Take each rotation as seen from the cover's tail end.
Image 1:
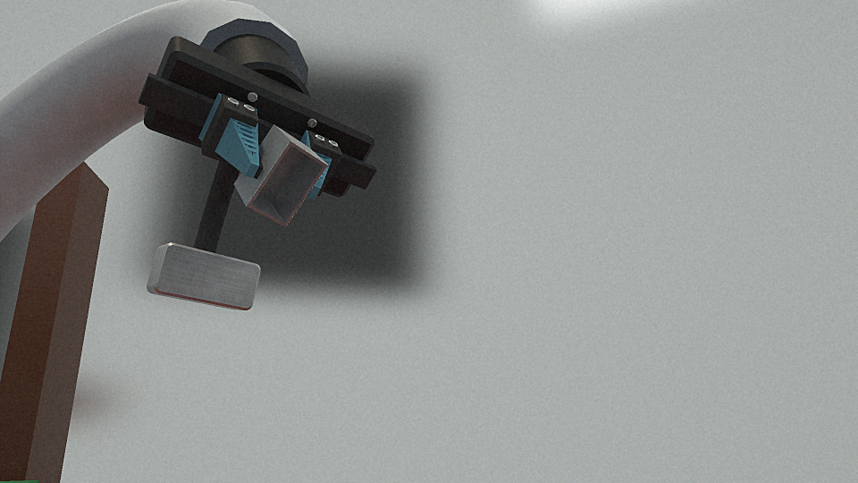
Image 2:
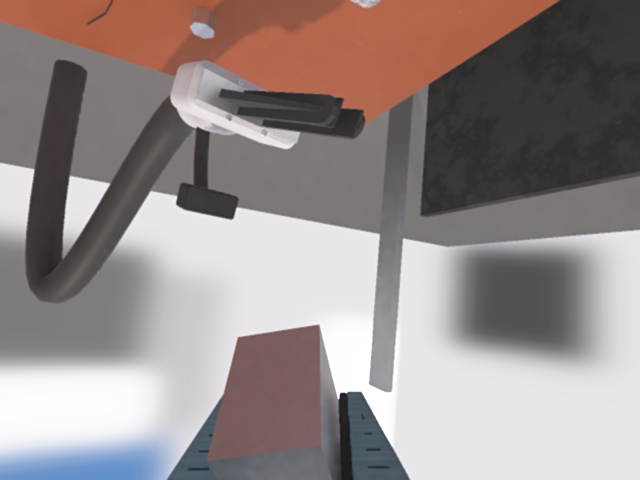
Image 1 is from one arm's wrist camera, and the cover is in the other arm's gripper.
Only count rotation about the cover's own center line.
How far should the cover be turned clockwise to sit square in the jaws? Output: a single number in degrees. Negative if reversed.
+11
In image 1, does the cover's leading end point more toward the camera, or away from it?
Toward
